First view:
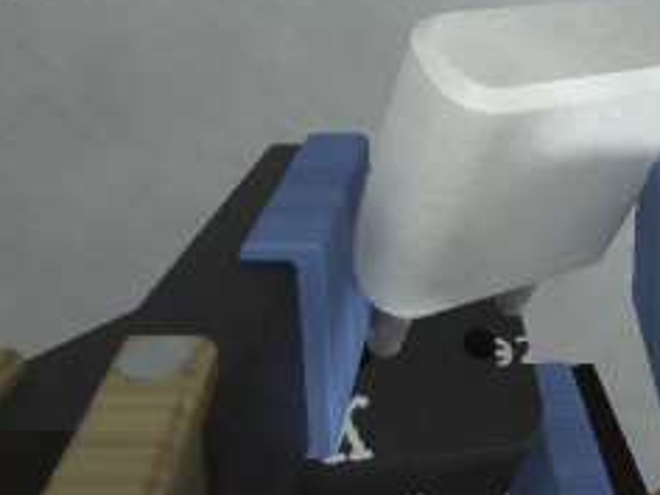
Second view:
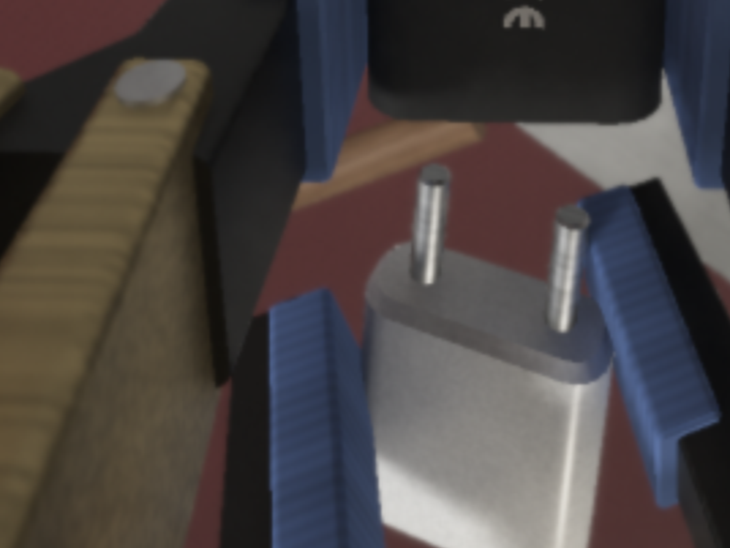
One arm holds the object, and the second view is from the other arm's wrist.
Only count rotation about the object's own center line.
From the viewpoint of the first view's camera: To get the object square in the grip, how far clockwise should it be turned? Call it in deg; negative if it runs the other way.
29
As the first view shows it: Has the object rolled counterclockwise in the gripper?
yes
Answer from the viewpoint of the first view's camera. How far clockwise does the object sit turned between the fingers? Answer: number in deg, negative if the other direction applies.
-29
